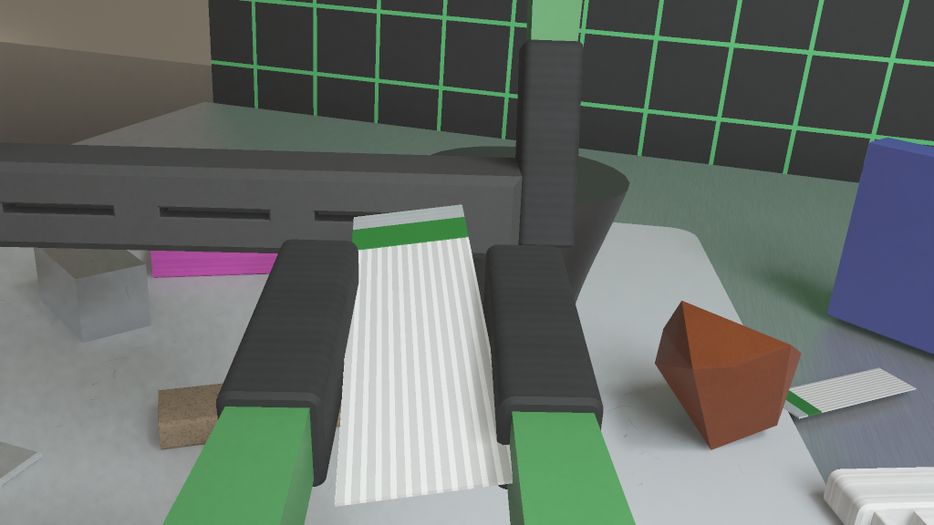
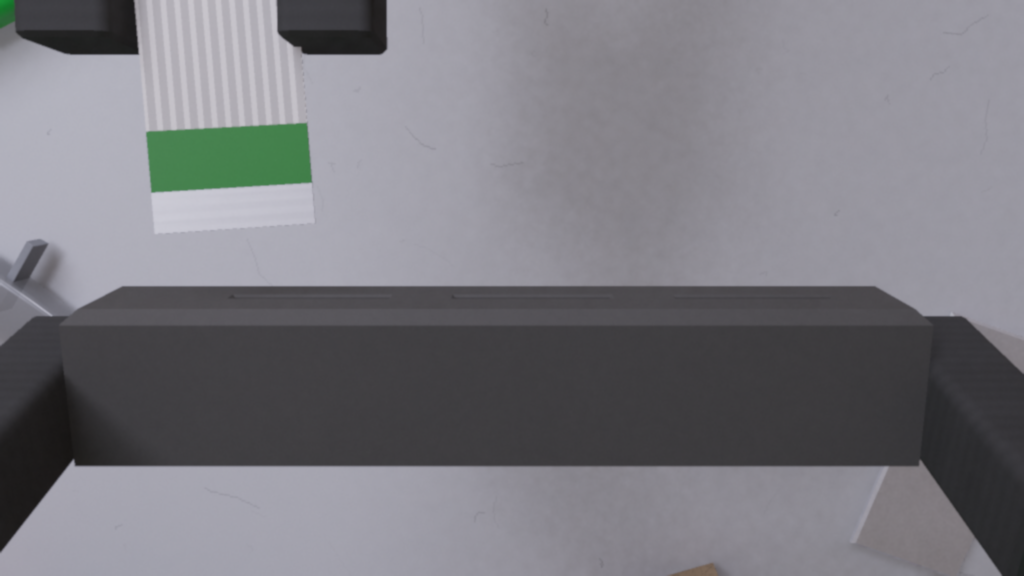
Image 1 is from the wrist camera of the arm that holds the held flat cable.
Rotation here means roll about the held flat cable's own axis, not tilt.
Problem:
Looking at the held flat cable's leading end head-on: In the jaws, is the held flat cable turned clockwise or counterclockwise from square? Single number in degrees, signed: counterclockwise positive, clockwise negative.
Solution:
-7
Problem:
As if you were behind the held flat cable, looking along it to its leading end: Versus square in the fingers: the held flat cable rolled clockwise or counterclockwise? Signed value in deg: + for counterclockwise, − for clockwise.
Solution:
7
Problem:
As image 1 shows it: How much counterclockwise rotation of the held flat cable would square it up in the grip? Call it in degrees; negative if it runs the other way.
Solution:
-7
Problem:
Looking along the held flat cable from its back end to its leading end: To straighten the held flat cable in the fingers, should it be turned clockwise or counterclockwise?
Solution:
Clockwise
